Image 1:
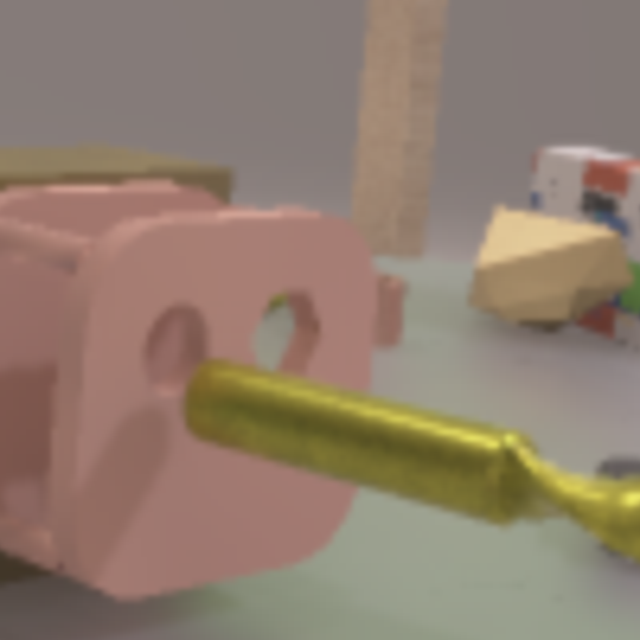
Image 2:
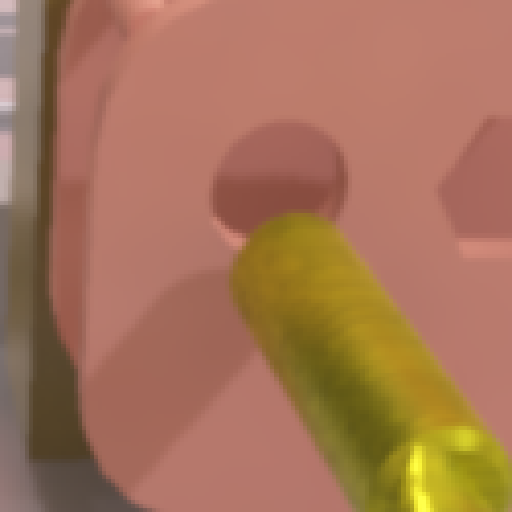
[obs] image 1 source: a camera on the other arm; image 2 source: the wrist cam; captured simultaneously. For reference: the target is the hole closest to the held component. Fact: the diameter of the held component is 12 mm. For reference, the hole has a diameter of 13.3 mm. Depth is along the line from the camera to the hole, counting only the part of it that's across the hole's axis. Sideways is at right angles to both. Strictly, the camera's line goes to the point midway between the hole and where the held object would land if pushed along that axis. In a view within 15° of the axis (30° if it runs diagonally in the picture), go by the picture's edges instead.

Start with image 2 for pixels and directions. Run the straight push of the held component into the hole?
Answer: Not yet. Tilt the held component's rear end 2° to the left, pivoting on its leading end. Move the held component 2.8 mm to the right and 5.0 mm nearer to the camera. Then slide it straight in.
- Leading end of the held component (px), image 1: (205, 398)
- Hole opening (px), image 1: (176, 349)
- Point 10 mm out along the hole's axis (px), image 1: (229, 364)
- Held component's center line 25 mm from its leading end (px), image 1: (351, 436)
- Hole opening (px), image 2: (279, 191)
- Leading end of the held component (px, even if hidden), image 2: (288, 270)
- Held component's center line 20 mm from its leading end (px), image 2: (341, 352)
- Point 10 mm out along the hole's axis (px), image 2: (299, 227)
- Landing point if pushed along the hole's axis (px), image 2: (277, 249)
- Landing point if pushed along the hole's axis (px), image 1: (175, 389)
